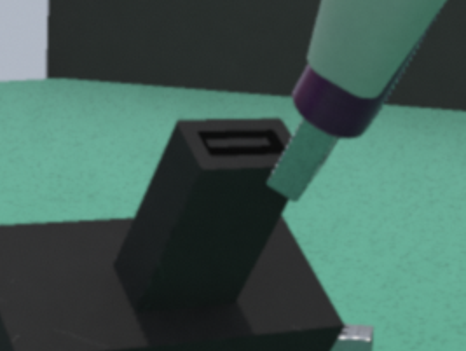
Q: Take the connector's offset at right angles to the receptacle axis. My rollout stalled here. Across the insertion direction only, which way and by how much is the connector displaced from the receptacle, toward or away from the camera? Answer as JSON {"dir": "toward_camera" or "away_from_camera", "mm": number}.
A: {"dir": "toward_camera", "mm": 9.0}

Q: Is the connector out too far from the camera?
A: No

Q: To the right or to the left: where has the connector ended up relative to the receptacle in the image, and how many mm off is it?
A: To the right, 8.0 mm

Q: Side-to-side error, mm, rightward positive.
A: 8.0 mm

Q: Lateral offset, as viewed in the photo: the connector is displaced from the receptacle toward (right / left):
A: Right

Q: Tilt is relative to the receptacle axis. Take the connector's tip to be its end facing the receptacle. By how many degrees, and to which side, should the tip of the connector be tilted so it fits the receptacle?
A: 2.2° to the right

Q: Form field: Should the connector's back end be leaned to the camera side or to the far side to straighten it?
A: The back end should be leaned 4.3° to the camera side.

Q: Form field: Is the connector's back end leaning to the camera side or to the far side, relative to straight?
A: The back end leans 4.3° to the far side.

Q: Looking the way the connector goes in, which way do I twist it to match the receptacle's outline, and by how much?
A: Clockwise, 41.1°

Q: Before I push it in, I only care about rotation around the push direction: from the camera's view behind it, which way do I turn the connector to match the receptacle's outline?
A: Clockwise
